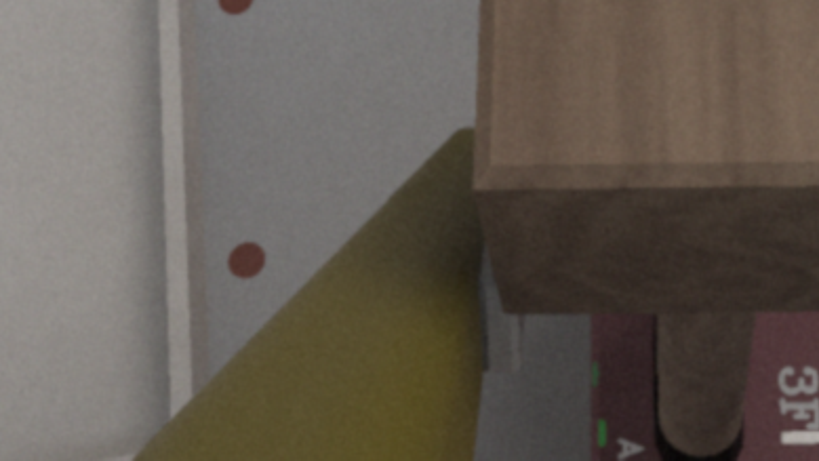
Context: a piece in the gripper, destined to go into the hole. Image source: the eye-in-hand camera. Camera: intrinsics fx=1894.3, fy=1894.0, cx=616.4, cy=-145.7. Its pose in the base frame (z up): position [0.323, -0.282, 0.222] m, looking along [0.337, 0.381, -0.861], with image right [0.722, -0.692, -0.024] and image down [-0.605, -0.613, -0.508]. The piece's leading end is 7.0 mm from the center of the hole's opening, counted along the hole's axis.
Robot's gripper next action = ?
It's lined up and straight, so push it straight in.

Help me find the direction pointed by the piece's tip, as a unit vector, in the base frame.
[0.00, 0.00, -1.00]

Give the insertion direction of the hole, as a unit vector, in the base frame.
[0.00, 0.00, -1.00]

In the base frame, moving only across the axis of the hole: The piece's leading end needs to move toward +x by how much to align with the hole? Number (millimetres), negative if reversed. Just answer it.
-0.1
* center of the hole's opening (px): [697, 369]
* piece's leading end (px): [698, 348]
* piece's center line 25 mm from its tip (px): [703, 262]
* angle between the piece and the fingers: 50°
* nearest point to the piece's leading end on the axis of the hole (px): [698, 349]
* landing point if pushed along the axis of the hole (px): [697, 369]
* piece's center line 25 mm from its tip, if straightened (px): [702, 262]
